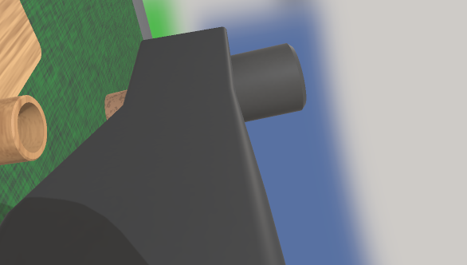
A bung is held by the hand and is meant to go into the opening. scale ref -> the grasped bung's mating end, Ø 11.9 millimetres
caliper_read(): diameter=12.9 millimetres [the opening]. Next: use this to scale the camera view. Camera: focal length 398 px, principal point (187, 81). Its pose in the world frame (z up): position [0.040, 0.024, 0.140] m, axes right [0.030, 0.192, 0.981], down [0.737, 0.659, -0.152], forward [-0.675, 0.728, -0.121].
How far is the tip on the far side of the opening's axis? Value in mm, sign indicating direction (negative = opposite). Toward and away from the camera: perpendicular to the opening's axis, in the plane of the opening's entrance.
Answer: 1.6
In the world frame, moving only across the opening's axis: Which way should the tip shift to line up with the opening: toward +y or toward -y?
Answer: -y
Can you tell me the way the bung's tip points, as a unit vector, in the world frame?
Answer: [0.07, 0.02, -1.00]
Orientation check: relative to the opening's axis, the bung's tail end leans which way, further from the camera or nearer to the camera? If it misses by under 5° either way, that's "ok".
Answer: ok
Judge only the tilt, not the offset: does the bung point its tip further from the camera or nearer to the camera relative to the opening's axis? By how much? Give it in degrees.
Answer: Nearer, 2°
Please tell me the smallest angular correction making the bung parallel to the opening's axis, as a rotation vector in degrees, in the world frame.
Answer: [-1, 4, 0]
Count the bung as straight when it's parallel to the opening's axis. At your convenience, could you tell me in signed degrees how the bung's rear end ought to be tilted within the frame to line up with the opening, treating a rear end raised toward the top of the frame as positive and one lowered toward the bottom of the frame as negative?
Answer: -4°
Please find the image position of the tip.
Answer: (112, 115)
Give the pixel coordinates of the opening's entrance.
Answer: (31, 127)
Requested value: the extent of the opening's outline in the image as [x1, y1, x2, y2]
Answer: [17, 102, 44, 152]
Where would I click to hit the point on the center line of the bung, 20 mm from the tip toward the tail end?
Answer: (189, 99)
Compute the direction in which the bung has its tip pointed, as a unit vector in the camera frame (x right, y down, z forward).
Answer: [-0.97, 0.21, 0.09]
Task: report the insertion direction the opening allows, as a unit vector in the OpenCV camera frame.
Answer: [-0.98, 0.15, 0.12]
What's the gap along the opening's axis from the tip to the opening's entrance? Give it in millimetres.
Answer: 21.0 mm
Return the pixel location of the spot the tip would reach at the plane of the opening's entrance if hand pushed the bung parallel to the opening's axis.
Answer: (35, 127)
